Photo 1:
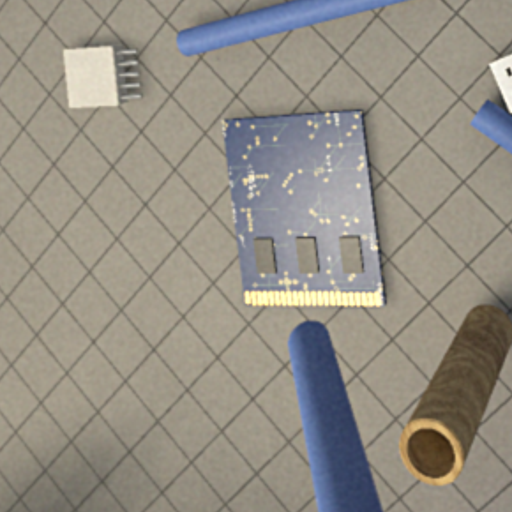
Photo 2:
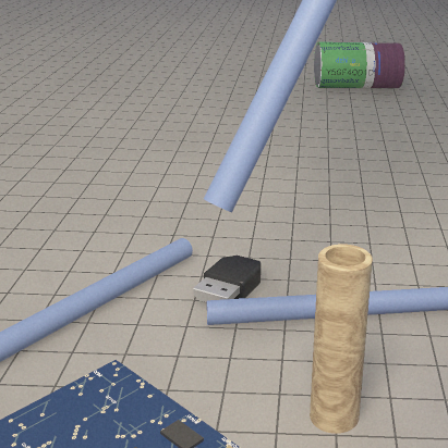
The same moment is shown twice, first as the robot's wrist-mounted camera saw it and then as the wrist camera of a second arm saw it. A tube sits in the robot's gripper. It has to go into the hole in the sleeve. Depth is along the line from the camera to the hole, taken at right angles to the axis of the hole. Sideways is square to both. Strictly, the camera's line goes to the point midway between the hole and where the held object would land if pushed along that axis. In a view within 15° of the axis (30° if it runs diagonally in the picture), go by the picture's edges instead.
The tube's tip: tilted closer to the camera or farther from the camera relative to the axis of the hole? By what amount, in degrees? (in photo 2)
Closer, 25°
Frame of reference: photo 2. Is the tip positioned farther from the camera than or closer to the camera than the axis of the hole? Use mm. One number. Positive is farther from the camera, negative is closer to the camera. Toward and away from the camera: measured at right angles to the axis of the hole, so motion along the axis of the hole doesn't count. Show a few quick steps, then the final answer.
Photo 2: tip at (217, 205), hole at (345, 256)
Photo 1: tip at (308, 340), hole at (430, 453)
Let g be the gap along the axis, d the offset away from photo 2's camera, and s the offset to the right in photo 2
s ≈ -33.7 mm
In photo 2 it looks 10.7 mm out along the axis: 0.88 g + 0.47 d + 0.05 s = 10.7
In photo 1 it looks -5.0 mm out along the axis: 0.63 g - 0.75 d + 0.23 s = -5.0
Solving: g = 11.1 mm, d = 5.6 mm
So: +5.6
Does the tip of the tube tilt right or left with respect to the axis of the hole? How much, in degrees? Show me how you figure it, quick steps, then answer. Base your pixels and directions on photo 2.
Tip at (217, 205)
50 mm back along its center line: (301, 36)
If it were straight, that would be at (217, 14)
The difference has a component of 81.4 px right
At about 3.99 px/mm, that's 81.4 / 3.99 = 20.4 mm
Its tail end leans asin(20.4 / 50) = 24° that way, so its tip points left
So: Left, 24°
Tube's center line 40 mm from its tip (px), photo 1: (340, 470)
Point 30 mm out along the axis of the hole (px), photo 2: (352, 149)
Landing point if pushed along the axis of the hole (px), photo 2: (217, 242)
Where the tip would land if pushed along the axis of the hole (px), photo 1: (332, 315)
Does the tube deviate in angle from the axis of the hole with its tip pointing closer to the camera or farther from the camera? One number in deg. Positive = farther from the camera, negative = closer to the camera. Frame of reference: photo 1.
+21
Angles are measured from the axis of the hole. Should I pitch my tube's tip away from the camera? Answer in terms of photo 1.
No.
